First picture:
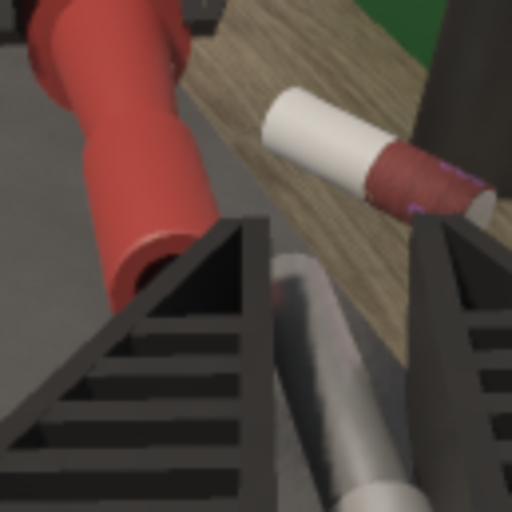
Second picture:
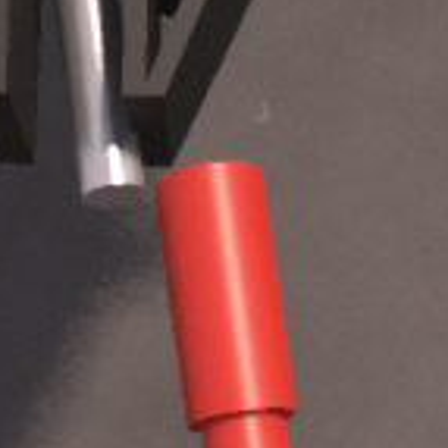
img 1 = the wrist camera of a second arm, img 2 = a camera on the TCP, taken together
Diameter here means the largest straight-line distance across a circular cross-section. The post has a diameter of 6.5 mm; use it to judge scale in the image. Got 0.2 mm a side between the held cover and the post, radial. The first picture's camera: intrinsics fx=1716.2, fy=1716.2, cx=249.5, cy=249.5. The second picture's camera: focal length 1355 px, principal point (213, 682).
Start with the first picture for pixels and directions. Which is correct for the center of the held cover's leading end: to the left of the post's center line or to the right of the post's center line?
Left
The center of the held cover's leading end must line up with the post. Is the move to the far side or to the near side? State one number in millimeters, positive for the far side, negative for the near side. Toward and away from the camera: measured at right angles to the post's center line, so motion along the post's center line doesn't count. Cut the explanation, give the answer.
2.9
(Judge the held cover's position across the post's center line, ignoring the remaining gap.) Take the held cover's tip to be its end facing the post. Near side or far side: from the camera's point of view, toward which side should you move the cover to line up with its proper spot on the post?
Far side
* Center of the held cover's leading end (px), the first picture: (175, 290)
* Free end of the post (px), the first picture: (289, 286)
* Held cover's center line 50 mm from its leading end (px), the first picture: (113, 55)
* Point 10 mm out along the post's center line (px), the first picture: (268, 229)
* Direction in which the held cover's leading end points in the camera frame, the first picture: [0.17, 0.48, -0.86]
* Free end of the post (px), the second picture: (113, 196)
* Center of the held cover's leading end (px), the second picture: (207, 181)
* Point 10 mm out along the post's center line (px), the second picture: (127, 294)
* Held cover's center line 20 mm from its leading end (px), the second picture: (235, 379)
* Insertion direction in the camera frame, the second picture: [-0.14, -0.99, 0.00]
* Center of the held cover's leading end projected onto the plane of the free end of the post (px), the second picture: (207, 179)
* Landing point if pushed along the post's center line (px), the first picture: (175, 291)
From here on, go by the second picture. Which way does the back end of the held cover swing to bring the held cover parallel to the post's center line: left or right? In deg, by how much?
0 deg
